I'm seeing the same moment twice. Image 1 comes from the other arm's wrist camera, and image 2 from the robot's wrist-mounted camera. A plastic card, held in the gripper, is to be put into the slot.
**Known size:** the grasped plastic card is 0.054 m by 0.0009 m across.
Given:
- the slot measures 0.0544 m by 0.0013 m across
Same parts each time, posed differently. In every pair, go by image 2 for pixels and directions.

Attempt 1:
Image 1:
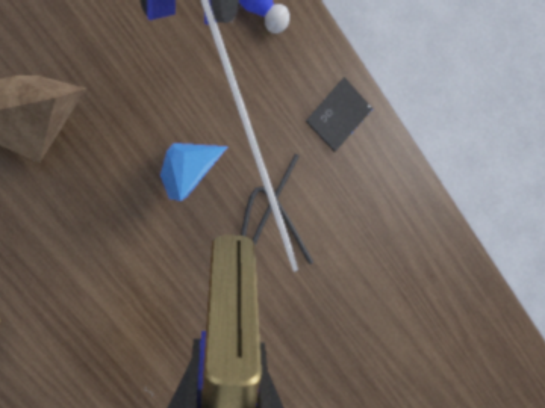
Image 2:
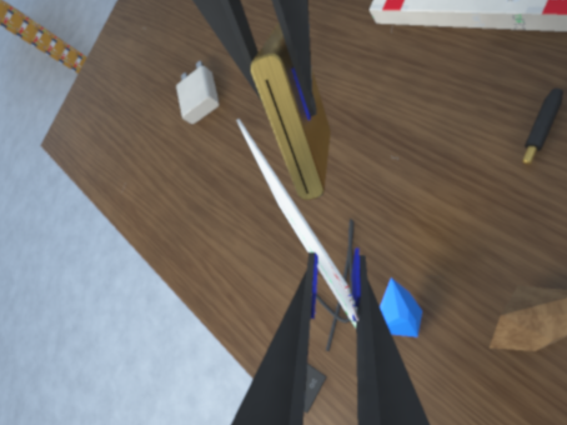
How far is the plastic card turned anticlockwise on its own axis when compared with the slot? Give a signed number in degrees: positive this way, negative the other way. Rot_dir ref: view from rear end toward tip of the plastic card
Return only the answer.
0
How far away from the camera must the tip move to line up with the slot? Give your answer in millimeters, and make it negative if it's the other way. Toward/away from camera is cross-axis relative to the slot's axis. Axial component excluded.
-10
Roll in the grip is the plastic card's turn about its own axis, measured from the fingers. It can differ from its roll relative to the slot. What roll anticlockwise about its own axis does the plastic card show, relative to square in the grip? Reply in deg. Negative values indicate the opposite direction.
17
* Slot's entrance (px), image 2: x=288, y=141
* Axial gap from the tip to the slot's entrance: 12 mm

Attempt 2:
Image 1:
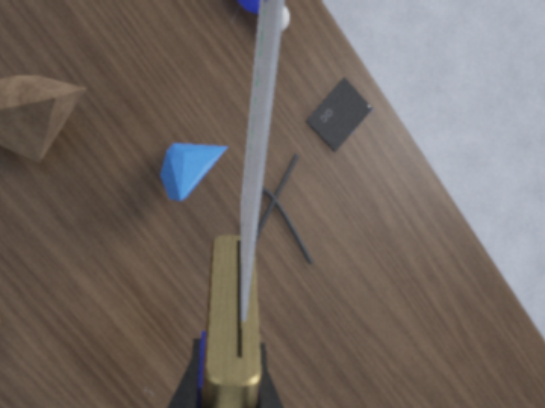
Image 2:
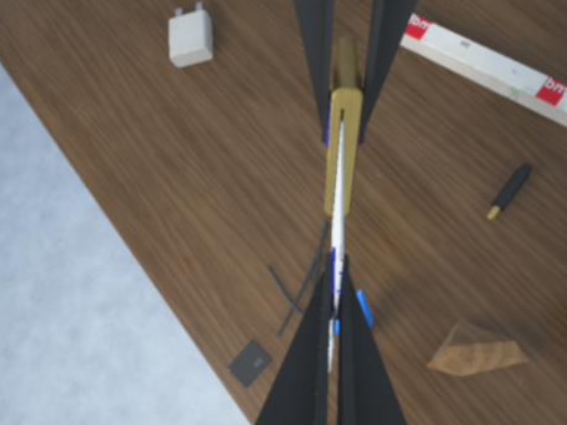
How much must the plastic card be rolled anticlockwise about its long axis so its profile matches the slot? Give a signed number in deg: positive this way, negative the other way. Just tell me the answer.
0
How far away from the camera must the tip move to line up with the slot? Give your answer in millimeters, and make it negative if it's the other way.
0
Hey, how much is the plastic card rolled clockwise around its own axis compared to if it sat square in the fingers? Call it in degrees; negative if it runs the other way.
0
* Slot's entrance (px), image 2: x=337, y=164
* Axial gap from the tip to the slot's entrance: 11 mm

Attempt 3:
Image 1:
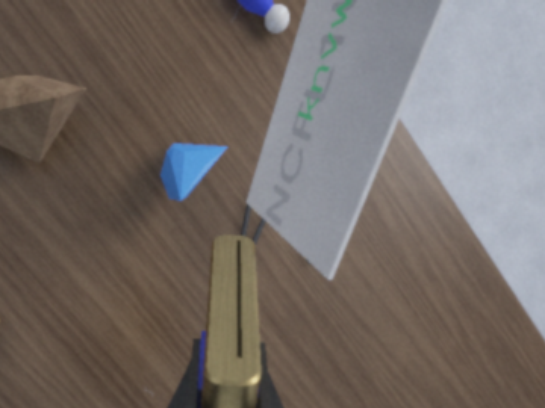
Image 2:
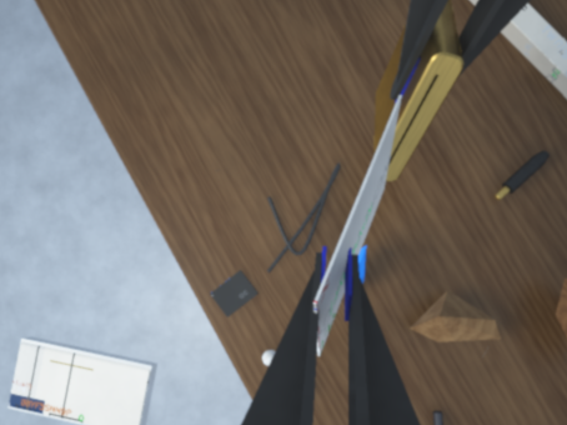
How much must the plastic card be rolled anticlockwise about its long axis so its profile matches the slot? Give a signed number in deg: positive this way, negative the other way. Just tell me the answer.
-15
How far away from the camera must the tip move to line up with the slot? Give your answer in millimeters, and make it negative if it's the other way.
6
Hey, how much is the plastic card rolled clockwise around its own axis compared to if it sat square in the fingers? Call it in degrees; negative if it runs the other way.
-3
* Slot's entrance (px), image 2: x=406, y=130
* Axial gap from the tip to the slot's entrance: 19 mm

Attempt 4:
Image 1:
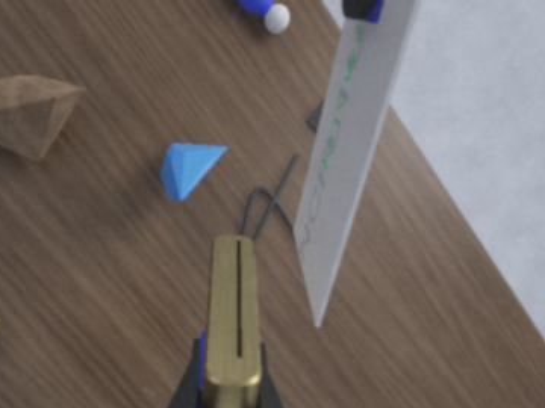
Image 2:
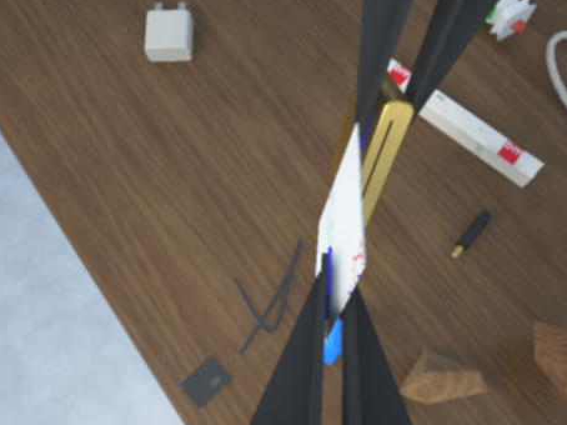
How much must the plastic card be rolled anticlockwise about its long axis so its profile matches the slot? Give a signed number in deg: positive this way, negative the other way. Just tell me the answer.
0
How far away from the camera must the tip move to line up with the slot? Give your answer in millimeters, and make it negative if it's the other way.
8
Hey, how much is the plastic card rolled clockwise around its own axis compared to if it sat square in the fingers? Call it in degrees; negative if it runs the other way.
14
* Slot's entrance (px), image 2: x=370, y=176
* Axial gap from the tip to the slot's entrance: 7 mm
